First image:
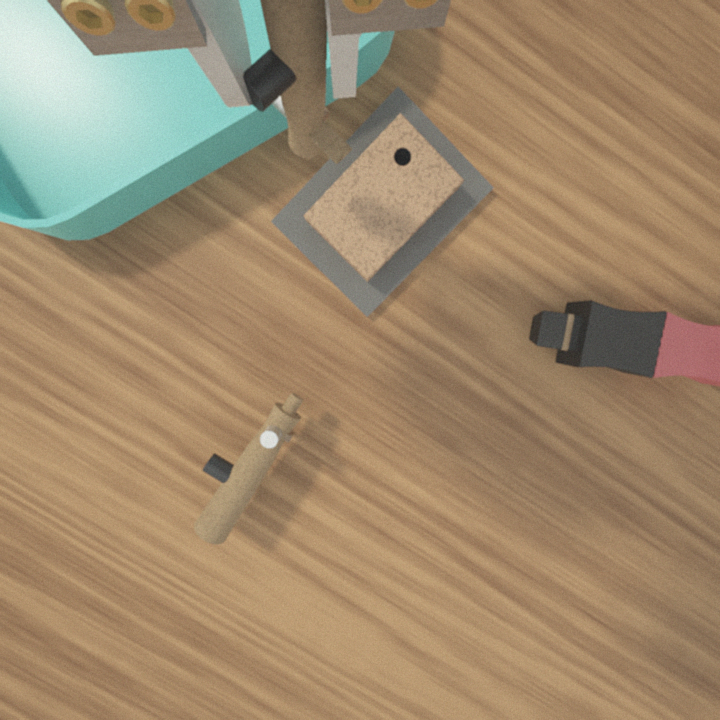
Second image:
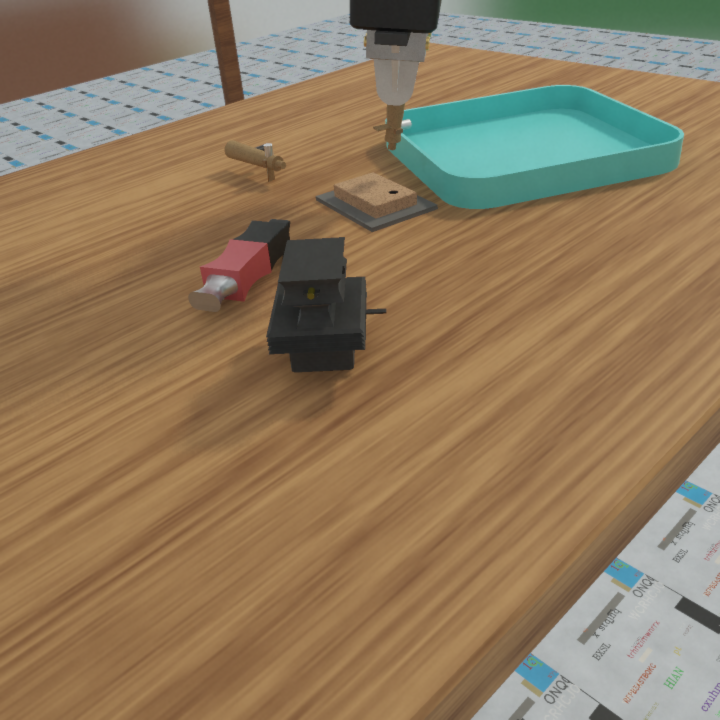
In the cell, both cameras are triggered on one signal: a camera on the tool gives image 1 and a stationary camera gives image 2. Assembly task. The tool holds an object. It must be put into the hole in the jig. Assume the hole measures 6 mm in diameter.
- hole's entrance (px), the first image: [402, 156]
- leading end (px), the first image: [308, 152]
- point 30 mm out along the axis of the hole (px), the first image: [415, 111]
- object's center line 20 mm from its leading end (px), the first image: [304, 107]
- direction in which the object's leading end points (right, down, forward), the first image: [-0.08, 0.05, 1.00]
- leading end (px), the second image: [391, 148]
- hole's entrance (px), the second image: [393, 192]
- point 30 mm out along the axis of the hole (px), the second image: [391, 145]
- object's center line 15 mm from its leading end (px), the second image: [393, 126]
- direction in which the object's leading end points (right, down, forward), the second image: [-0.06, 0.77, 0.63]
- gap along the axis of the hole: 17.3 mm
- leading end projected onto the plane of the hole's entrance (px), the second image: [393, 174]
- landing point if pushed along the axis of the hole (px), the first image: [313, 172]
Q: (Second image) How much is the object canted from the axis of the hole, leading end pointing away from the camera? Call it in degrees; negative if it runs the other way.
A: 5
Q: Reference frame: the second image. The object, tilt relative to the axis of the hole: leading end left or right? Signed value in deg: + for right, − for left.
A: -7
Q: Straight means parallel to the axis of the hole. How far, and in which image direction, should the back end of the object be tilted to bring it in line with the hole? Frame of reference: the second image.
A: 7° to the left
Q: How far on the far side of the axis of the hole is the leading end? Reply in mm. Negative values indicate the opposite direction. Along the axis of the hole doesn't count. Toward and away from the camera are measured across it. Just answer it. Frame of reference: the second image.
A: 31.4
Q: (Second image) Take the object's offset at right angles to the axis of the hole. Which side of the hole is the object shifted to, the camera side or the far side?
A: The far side, 31.4 mm.
